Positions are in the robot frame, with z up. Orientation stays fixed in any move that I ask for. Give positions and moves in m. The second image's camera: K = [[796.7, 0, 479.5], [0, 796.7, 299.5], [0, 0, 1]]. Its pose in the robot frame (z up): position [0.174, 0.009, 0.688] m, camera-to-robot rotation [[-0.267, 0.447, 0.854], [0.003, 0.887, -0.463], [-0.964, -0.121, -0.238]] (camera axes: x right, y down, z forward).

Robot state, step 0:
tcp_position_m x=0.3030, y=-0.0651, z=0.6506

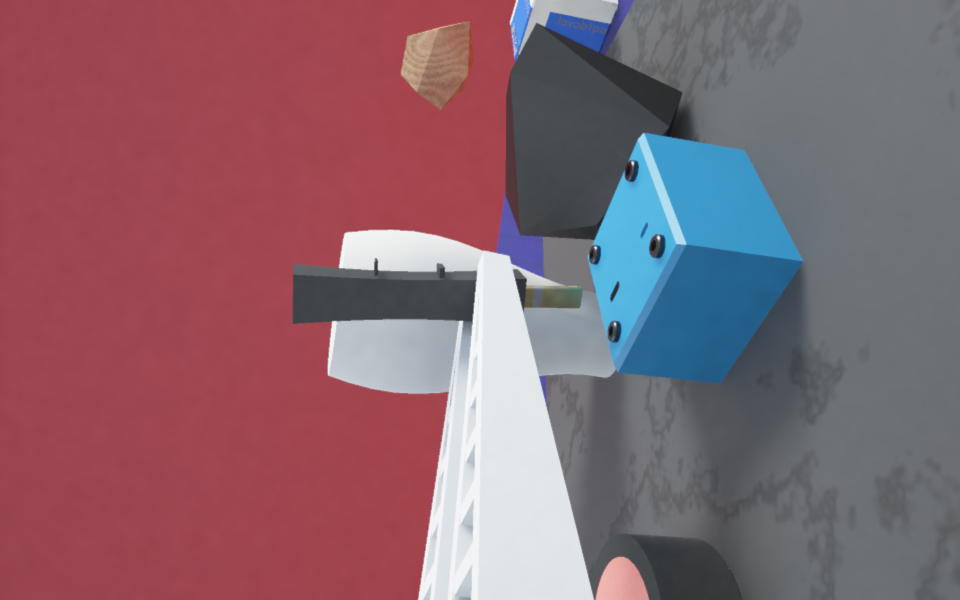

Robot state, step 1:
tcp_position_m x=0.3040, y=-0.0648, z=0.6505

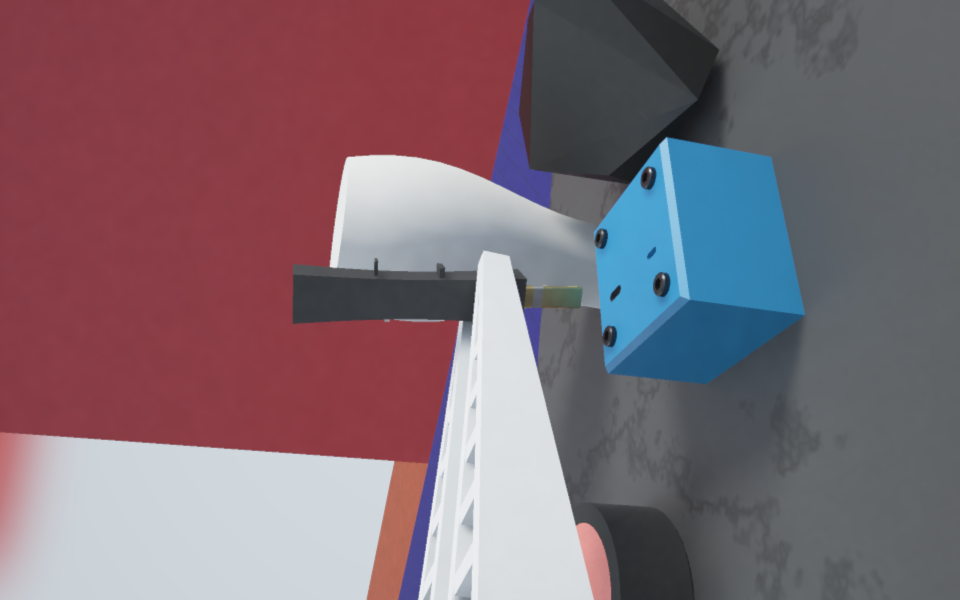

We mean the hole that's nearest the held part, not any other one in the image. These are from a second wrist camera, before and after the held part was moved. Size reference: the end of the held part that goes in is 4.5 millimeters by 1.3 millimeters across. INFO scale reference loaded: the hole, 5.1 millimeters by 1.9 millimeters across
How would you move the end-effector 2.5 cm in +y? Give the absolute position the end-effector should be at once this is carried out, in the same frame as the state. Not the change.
x=0.3040, y=-0.0398, z=0.6505
